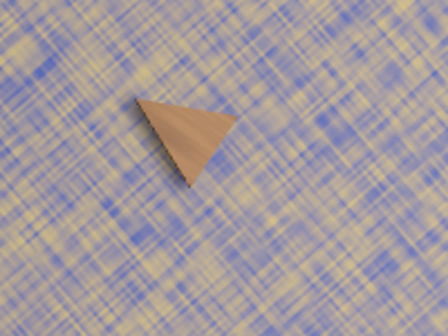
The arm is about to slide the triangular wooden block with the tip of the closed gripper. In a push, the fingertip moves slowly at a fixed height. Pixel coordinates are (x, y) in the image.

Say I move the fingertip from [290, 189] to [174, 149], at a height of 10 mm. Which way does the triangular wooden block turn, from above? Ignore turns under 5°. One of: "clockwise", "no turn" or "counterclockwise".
clockwise

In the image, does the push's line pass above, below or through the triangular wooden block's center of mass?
Below it

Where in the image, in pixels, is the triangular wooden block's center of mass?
[187, 135]
